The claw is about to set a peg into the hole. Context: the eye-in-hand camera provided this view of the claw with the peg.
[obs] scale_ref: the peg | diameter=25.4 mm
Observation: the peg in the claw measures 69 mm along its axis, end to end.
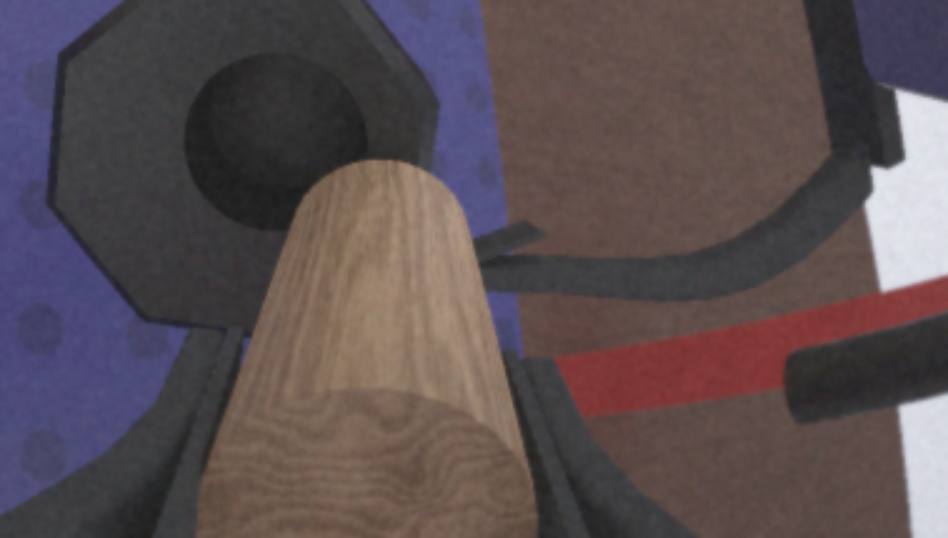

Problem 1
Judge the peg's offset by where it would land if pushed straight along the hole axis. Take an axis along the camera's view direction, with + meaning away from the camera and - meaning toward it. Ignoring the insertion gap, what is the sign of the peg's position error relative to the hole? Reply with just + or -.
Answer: +
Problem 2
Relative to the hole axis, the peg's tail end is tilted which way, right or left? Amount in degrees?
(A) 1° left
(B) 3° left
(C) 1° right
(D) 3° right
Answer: B
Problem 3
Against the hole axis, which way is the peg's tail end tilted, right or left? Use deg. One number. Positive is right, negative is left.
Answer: -3
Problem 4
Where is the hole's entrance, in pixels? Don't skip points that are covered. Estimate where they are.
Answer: x=274, y=144
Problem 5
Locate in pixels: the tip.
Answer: x=379, y=246
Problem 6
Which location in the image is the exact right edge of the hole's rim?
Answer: x=367, y=151
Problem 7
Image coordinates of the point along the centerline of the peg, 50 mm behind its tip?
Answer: x=371, y=414
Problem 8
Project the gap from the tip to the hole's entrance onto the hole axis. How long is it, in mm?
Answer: Can't tell exactly from nearly end-on: about 1 to 15 mm. A look from the side would settle it.
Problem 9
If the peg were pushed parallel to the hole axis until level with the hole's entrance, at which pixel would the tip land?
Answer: x=378, y=240
